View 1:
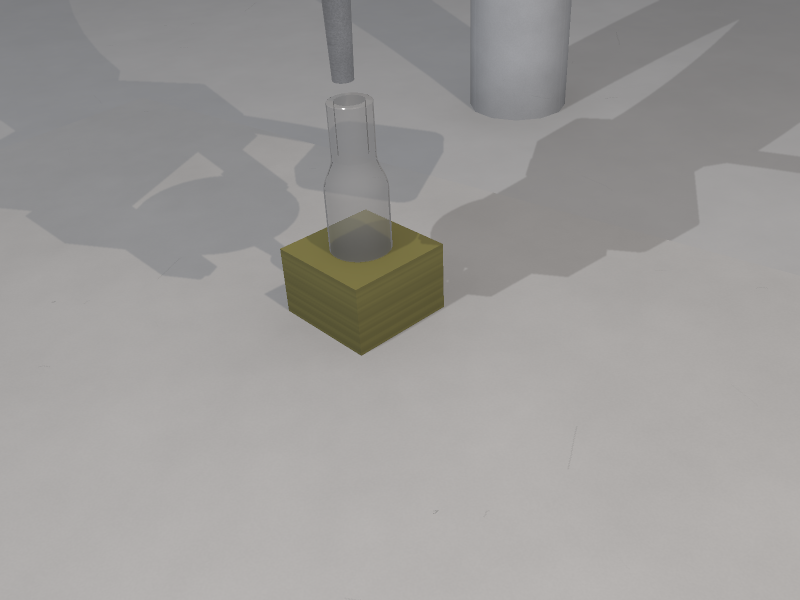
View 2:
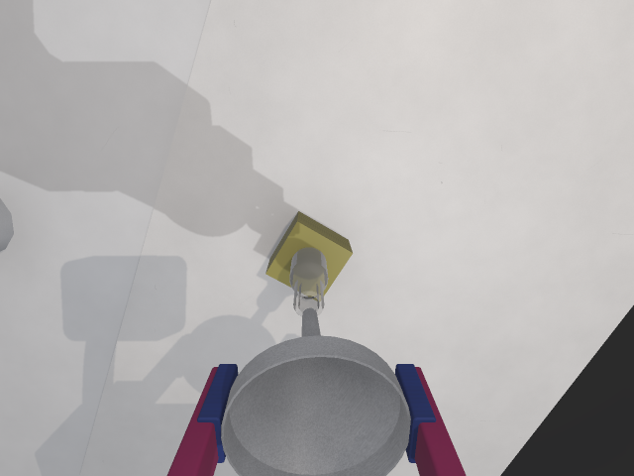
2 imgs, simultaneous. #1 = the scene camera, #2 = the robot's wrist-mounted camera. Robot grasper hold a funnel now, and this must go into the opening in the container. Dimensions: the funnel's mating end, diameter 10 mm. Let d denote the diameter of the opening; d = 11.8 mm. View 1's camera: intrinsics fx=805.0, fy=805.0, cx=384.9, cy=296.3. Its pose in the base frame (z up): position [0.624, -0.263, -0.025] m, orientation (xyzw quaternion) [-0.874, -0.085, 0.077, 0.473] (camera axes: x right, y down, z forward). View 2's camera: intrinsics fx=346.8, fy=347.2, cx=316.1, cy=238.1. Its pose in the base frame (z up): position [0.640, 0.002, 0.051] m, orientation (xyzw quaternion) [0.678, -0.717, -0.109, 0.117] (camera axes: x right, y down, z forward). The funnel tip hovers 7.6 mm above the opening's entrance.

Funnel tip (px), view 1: (343, 79)
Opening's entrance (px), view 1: (349, 100)
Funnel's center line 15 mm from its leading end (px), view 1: (339, 37)
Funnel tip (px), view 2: (309, 314)
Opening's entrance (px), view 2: (308, 305)
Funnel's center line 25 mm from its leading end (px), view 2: (311, 342)
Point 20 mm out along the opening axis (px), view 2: (308, 324)
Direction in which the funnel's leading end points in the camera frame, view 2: [-0.05, -0.31, 0.95]
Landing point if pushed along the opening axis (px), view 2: (309, 307)
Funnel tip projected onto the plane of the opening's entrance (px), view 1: (344, 100)
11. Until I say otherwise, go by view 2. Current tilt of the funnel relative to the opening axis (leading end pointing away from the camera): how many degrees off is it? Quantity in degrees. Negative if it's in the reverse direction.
0
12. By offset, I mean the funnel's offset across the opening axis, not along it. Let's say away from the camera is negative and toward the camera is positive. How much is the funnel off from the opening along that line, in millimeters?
-1.5 mm
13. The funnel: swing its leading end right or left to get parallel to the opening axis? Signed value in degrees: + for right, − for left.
+2
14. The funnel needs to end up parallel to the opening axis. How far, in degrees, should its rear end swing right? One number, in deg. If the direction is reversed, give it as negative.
-2
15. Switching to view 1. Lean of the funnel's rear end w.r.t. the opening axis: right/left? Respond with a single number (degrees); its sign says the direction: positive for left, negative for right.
0
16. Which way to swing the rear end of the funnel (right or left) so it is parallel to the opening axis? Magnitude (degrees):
0°
